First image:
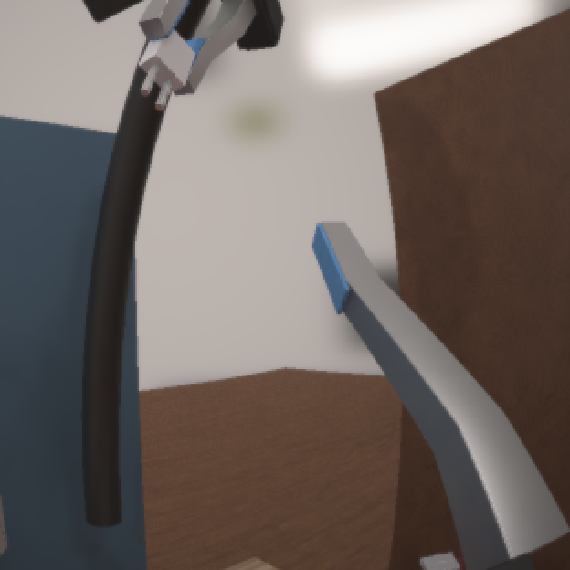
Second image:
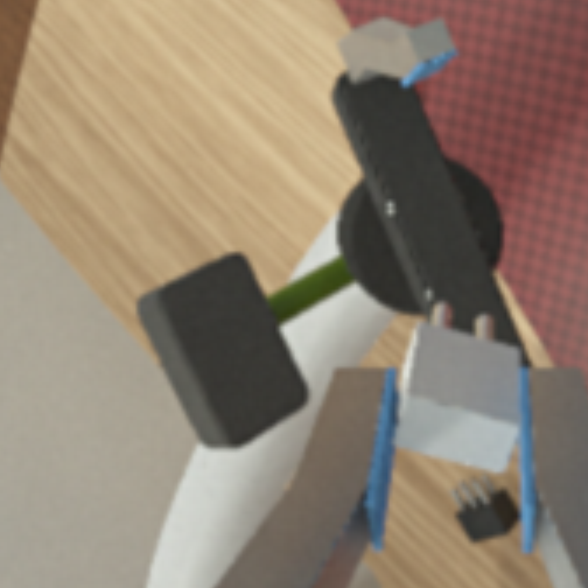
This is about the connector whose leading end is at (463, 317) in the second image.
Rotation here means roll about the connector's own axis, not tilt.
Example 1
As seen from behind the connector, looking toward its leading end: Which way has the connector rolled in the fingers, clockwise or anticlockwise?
Clockwise

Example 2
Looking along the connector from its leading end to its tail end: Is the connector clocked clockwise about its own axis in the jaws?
No
